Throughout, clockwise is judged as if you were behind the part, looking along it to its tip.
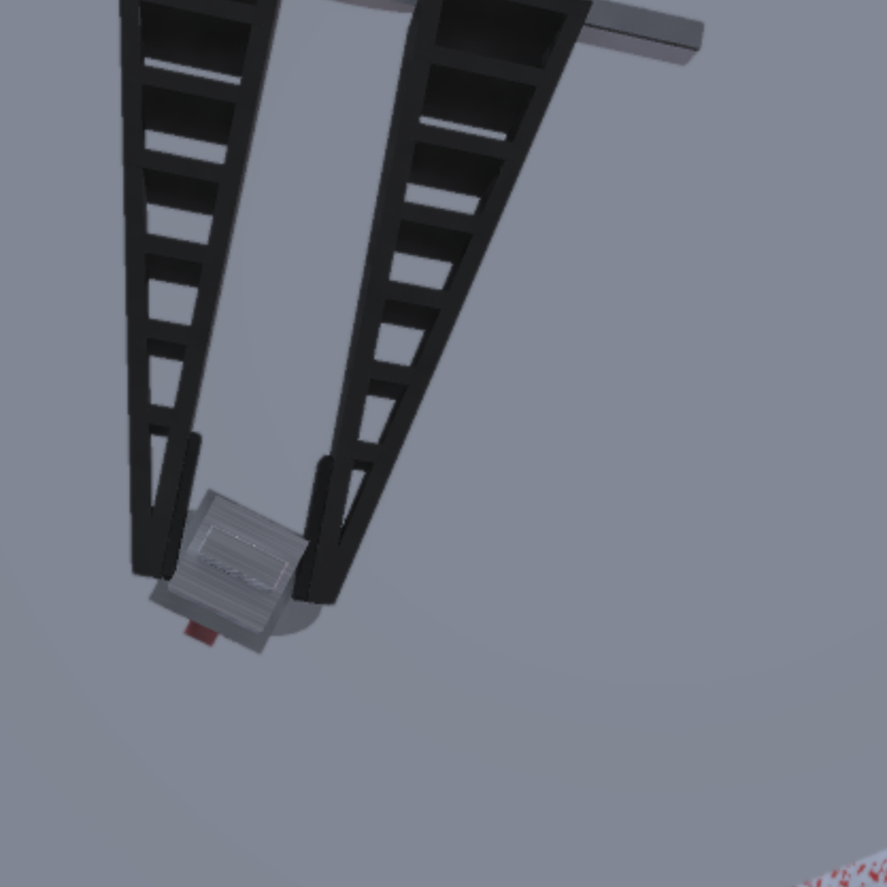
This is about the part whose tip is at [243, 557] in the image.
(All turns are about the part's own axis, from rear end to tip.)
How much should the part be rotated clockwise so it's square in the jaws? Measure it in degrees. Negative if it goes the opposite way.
+17.1
